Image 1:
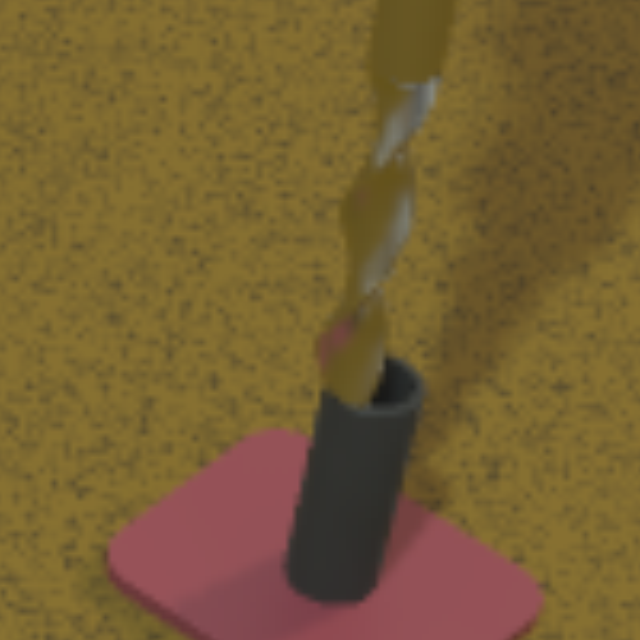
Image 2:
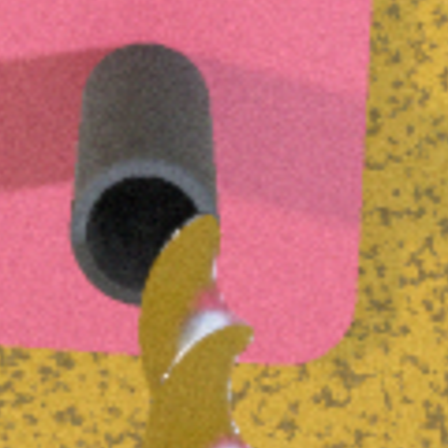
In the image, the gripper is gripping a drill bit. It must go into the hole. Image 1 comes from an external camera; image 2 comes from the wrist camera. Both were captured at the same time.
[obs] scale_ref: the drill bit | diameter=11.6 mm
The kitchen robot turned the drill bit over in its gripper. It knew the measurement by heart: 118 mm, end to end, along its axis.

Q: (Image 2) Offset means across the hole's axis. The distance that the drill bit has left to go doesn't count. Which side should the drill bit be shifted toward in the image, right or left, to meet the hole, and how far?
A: Left, 4.9 mm
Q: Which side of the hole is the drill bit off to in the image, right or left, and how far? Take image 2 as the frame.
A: Right, 4.9 mm
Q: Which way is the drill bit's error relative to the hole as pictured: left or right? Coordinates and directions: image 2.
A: Right
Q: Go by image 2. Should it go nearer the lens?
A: Yes
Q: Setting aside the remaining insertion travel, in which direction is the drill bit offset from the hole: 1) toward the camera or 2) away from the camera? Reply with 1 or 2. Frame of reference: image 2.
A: 2
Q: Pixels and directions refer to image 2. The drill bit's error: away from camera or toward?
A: Away from the camera.
